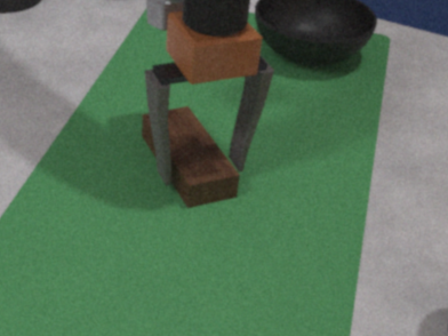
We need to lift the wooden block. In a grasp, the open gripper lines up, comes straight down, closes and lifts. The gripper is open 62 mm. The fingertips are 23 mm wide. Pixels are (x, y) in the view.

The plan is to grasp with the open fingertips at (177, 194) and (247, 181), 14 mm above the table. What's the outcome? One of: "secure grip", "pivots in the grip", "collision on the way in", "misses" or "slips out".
secure grip
